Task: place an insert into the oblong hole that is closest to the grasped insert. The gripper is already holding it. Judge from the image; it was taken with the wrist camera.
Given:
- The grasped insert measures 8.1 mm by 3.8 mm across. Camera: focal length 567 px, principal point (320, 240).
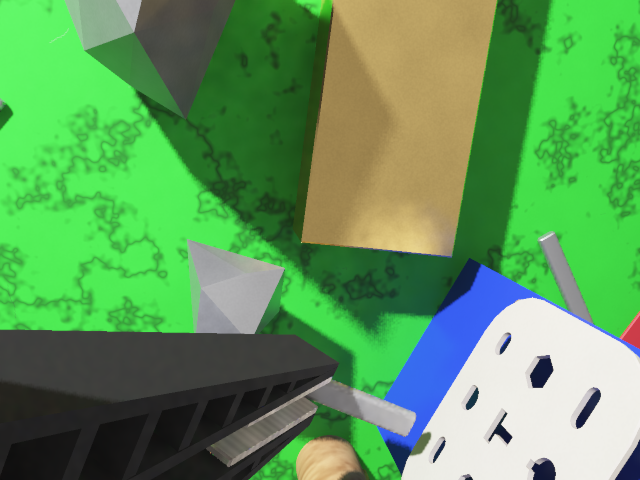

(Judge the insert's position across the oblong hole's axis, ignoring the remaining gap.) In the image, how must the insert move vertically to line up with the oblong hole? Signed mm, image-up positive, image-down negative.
-3.3 mm

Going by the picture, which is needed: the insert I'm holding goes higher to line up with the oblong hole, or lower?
lower

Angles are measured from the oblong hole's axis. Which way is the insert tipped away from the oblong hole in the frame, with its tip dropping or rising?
rising

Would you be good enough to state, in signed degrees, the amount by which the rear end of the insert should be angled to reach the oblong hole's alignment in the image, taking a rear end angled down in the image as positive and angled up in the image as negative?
-4°

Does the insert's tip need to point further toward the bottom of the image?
Yes

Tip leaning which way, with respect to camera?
Toward the camera.
